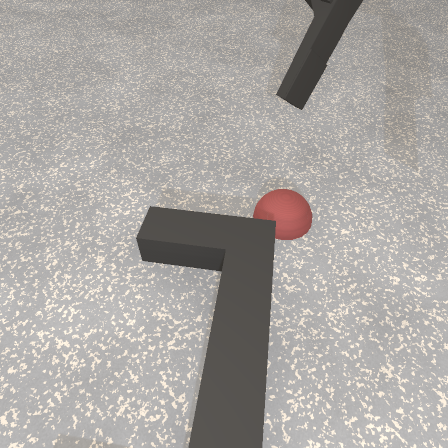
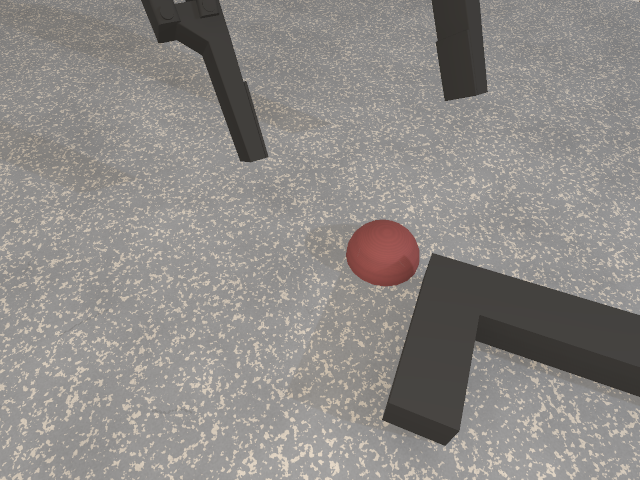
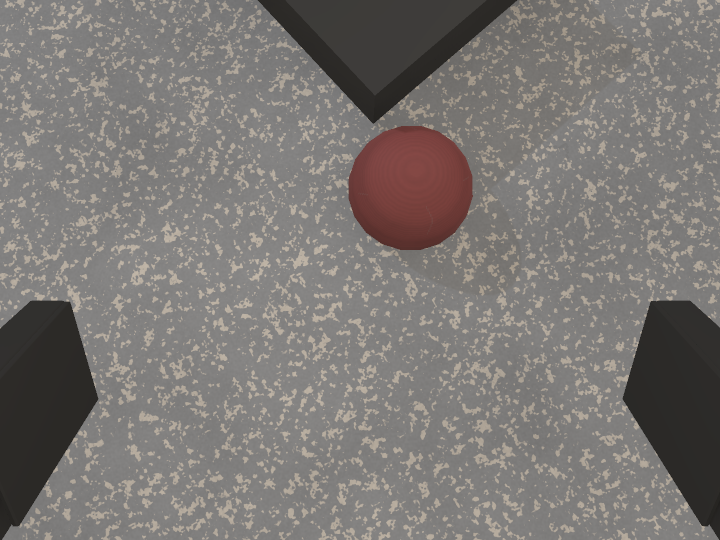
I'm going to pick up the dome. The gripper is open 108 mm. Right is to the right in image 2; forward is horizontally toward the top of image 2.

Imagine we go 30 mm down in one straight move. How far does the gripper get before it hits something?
All the way
